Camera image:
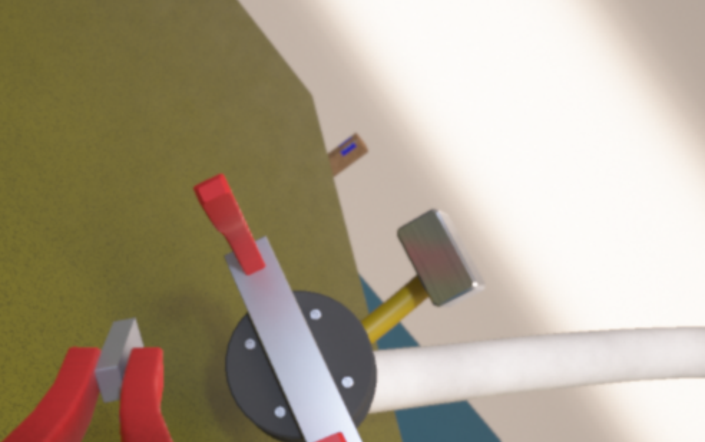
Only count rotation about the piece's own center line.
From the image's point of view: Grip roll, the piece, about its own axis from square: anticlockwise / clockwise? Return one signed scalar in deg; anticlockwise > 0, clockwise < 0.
13
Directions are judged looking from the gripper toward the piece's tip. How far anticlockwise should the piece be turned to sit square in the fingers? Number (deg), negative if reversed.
-13
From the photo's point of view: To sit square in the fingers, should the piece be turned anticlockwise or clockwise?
clockwise
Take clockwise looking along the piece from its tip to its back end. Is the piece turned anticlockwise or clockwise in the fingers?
clockwise
